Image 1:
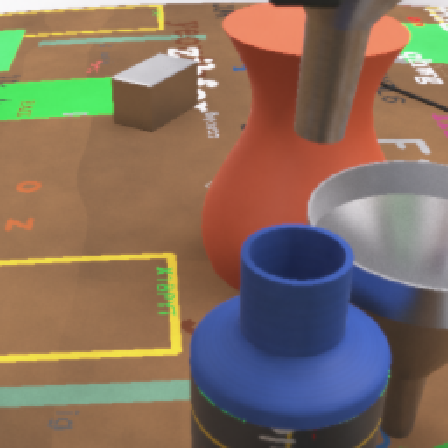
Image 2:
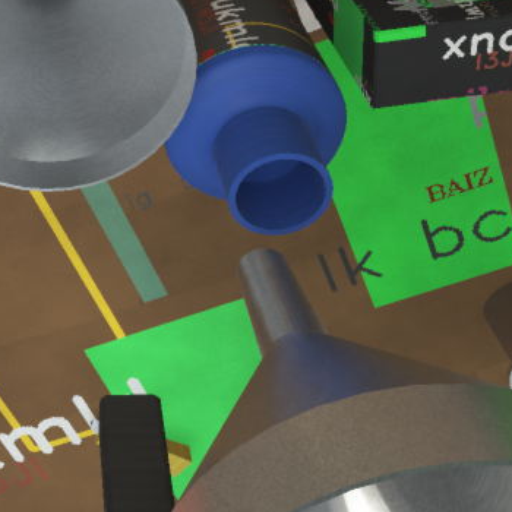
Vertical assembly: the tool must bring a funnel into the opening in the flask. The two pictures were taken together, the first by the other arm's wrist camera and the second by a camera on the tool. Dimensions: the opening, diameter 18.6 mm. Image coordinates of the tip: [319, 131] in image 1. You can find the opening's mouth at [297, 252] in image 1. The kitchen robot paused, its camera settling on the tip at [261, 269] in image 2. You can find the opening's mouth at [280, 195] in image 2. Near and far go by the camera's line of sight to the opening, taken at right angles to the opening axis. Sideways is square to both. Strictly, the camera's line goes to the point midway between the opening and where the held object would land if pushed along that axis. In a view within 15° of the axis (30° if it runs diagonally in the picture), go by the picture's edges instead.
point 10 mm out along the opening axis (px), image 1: [300, 207]
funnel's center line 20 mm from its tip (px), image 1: [336, 33]
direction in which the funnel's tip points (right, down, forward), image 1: [-0.10, 0.74, 0.67]
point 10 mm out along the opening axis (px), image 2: [293, 227]
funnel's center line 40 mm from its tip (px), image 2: [337, 444]
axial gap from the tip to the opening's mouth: 21.7 mm
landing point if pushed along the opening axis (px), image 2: [237, 194]
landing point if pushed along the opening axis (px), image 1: [311, 230]

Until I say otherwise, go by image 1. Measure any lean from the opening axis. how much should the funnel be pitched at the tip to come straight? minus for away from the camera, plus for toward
+3°

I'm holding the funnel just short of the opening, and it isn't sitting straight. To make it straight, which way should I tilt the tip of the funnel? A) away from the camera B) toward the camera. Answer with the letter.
B

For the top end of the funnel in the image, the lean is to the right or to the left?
right

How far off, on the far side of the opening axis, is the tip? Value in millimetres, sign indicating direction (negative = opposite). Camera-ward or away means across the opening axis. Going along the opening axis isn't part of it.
8.6

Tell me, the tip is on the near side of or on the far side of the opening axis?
far side

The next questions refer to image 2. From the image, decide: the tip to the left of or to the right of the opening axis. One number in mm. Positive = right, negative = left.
-8.2

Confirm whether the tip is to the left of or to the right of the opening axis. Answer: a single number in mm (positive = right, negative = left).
-8.2
